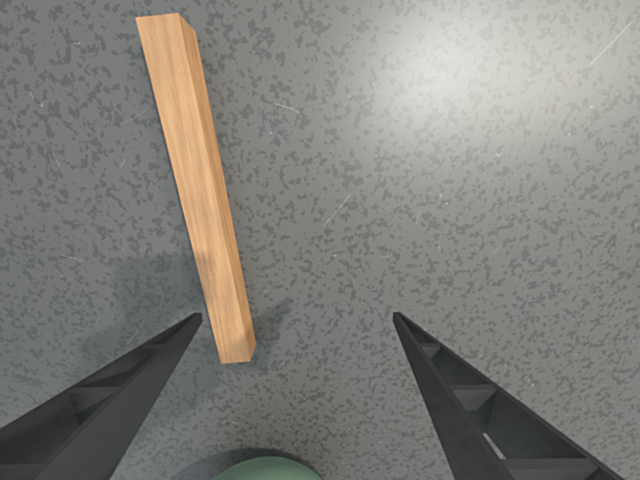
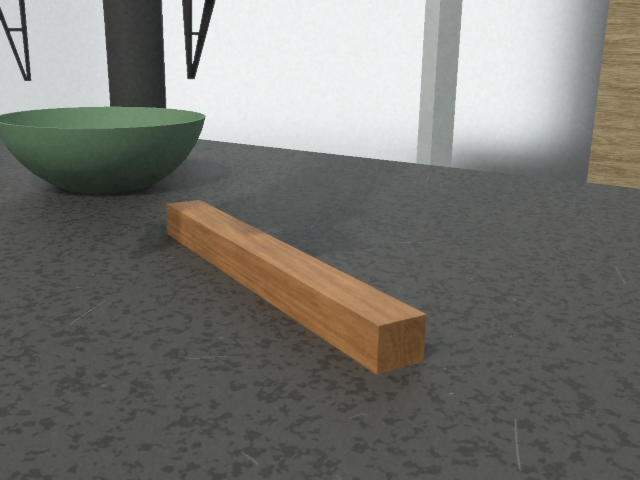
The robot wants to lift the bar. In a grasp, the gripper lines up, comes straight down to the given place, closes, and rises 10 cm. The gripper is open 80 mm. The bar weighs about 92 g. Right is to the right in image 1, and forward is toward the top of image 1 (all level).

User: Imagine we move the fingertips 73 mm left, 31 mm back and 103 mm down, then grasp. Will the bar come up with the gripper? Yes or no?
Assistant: Yes

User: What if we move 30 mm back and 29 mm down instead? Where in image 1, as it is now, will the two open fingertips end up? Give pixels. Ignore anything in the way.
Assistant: (231, 332) and (373, 332)

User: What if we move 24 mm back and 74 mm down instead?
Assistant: (250, 287) and (360, 287)
